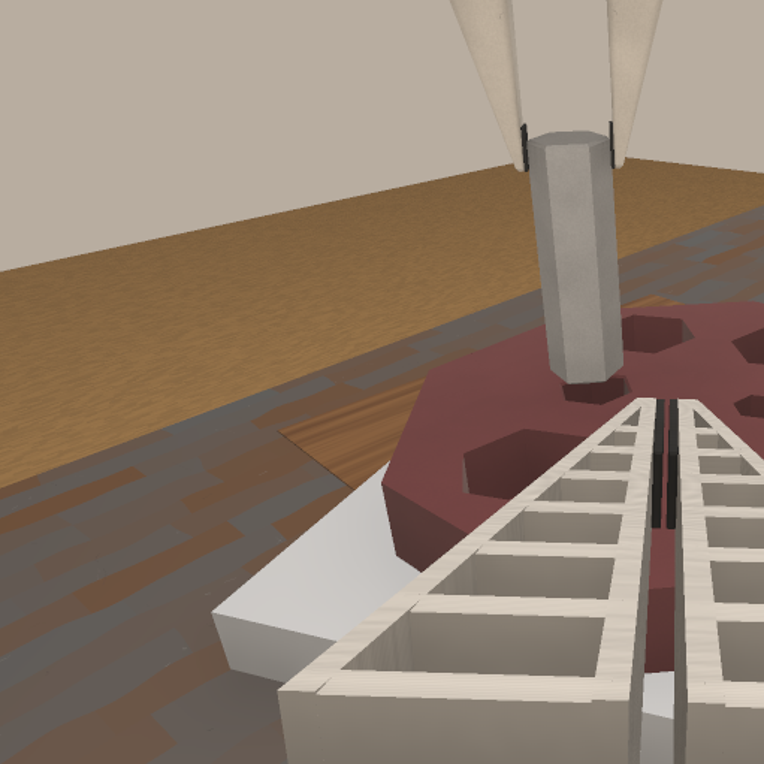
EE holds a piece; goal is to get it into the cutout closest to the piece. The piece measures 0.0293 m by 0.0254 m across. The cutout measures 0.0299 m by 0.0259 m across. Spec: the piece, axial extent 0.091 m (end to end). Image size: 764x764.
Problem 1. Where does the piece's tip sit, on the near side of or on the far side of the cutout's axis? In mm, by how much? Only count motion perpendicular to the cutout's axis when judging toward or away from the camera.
Near side, 2 mm

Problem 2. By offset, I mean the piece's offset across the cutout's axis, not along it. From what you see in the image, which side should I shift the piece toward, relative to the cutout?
The right

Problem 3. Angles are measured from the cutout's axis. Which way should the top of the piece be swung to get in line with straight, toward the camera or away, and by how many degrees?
Away from the camera, 3°

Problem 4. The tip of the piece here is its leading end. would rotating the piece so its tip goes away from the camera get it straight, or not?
no

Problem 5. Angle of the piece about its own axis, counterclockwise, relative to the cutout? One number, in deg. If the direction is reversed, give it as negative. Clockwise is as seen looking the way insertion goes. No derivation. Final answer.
22

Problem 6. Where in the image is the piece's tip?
[587, 369]

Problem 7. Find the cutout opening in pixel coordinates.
[595, 387]

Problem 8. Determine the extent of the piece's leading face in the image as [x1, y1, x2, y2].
[555, 356, 618, 384]

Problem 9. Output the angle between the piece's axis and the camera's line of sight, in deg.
63°

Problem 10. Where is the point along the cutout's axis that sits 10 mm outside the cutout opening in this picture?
[593, 365]

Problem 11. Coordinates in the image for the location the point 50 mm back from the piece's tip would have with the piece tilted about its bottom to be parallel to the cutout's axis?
[578, 248]

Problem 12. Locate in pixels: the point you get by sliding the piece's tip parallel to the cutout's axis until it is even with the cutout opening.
[588, 390]
